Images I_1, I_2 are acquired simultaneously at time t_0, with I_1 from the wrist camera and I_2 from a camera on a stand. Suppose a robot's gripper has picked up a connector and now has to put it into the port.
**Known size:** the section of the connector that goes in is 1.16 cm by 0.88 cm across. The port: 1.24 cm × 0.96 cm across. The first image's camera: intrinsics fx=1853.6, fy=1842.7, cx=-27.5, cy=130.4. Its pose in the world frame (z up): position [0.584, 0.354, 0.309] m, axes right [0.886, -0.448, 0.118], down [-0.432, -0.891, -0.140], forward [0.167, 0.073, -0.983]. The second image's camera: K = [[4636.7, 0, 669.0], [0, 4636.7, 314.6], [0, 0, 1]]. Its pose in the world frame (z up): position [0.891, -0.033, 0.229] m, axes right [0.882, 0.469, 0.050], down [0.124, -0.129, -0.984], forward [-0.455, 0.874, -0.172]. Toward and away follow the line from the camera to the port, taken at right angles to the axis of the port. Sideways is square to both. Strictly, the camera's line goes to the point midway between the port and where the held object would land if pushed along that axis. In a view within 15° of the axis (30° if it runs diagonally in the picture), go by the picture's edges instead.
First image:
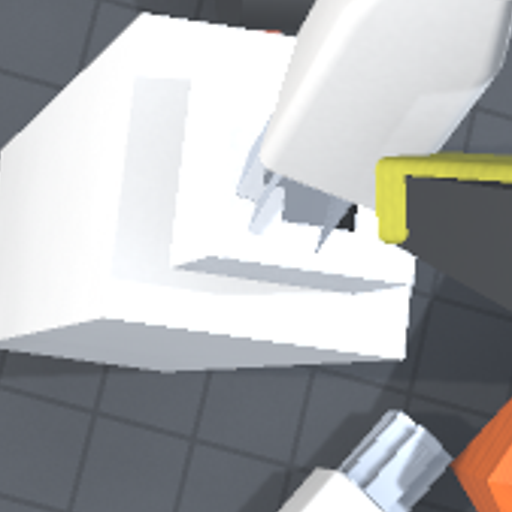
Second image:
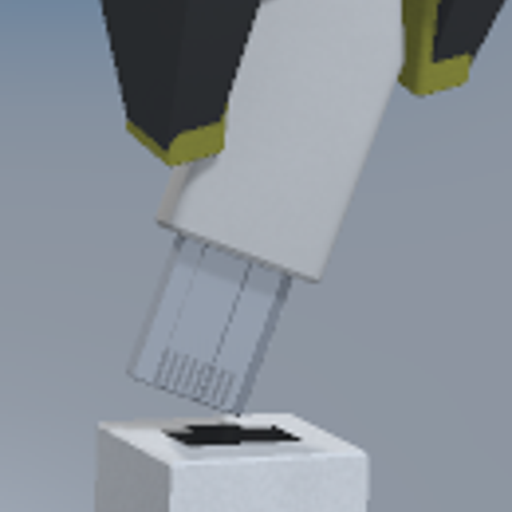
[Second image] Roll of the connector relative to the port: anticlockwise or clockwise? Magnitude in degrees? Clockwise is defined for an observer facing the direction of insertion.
clockwise, 15°
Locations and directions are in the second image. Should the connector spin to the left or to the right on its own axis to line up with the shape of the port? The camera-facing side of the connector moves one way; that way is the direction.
right
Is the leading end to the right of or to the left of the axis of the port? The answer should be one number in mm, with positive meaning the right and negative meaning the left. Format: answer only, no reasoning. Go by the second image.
-5.1
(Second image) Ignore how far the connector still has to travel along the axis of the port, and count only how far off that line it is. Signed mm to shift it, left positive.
-5.1 mm
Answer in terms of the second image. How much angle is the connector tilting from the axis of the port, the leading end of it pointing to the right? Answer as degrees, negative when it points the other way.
-19
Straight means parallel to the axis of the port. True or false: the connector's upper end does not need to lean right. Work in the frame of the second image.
true
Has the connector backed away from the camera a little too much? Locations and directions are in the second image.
Yes
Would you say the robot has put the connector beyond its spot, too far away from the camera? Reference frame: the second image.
Yes
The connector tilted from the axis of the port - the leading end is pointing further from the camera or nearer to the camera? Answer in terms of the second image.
nearer
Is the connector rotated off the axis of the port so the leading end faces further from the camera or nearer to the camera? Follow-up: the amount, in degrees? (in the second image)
nearer, 9°
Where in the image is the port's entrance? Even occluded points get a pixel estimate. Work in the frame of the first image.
(324, 164)
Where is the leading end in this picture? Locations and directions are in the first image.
(295, 195)
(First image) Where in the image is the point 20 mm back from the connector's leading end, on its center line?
(362, 91)
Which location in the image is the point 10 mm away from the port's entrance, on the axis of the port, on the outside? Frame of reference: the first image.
(357, 151)
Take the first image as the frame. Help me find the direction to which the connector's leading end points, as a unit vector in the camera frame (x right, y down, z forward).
[-0.14, 0.48, 0.87]
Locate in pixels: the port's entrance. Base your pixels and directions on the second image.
(231, 436)
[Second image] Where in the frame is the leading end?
(182, 395)
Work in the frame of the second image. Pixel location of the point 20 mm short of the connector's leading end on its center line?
(252, 208)
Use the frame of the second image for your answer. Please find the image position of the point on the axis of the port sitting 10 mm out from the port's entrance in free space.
(235, 337)
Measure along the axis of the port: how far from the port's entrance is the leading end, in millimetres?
3.6 mm
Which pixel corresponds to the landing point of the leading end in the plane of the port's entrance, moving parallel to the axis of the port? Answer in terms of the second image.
(181, 431)
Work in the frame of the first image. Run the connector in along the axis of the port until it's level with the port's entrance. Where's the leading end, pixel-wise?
(284, 199)
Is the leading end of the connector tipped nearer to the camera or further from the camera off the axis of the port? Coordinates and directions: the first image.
nearer
